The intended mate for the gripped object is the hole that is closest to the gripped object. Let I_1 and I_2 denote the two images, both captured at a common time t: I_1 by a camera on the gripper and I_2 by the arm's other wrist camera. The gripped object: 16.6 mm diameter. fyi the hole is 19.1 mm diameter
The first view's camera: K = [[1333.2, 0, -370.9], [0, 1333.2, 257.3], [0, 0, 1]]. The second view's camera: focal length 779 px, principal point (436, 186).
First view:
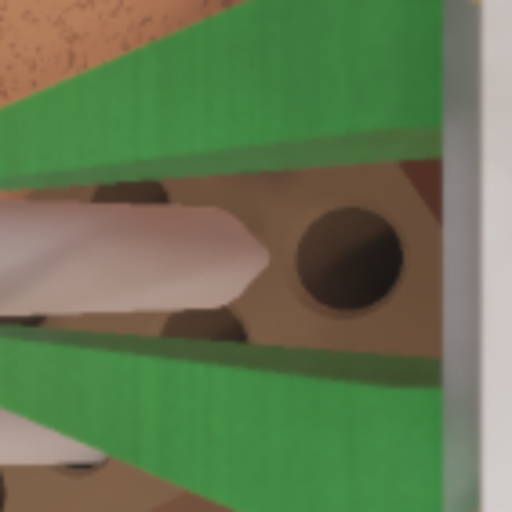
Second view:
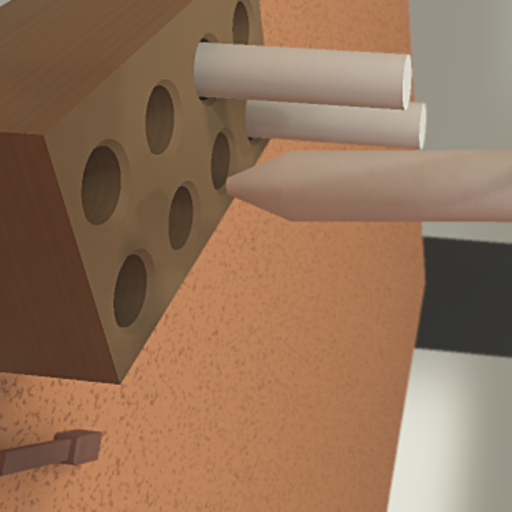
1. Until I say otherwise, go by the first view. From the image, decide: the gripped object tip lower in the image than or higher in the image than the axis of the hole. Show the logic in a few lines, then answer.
Tip at (258, 257), hole at (343, 258)
Gap along the axis ≈ 29.9 mm
Pushed straight in, it lands at (342, 270)
Its miss has a component of 12.0 px down in the image
Scale that way ≈ 5.48 px/mm
Offset = 12.0 / 5.48 = 2.2 mm
Answer: Lower
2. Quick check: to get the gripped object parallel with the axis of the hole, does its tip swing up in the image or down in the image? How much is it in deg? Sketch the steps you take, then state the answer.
Tip at (258, 257)
50 mm back along its center line: (66, 257)
If it were straight, that would be at (82, 232)
The difference has a component of 27.9 px down in the image
At about 6.77 px/mm, that's 27.9 / 6.77 = 4.1 mm
Its tail end leans asin(4.1 / 50) = 5° that way, so its tip points up in the image
Answer: 5 deg down
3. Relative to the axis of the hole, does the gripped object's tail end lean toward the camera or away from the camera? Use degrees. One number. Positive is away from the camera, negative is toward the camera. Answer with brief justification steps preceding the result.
Tip at (258, 257)
50 mm back along its center line: (66, 257)
If it were straight, that would be at (82, 232)
The difference has a component of 12.3 px away from the camera
At about 5.81 px/mm, that's 12.3 / 5.81 = 2.1 mm
Its tail end leans asin(2.1 / 50) = 2° that way, so its tip points toward the camera
Answer: +2
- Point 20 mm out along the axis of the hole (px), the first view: (288, 249)
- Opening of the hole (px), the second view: (107, 186)
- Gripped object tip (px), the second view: (229, 186)
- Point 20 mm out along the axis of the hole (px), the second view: (188, 192)
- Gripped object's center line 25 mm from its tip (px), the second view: (334, 186)
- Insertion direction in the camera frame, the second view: [-0.99, -0.08, 0.10]
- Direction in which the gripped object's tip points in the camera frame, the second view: [-1.00, 0.00, 0.05]
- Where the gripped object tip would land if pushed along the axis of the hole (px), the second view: (108, 176)
